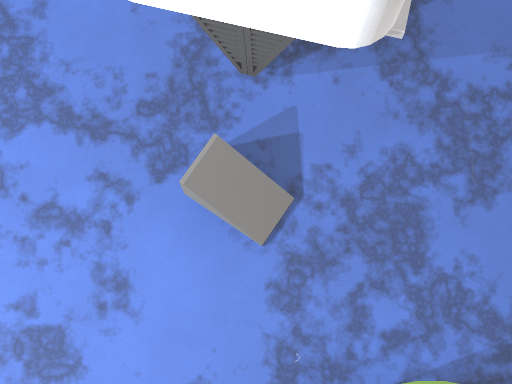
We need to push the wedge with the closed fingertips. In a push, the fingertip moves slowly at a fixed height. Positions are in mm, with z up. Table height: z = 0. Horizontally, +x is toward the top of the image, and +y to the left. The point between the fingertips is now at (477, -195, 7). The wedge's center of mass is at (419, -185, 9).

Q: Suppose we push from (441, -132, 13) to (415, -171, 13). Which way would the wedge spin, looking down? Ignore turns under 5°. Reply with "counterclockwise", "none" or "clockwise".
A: counterclockwise
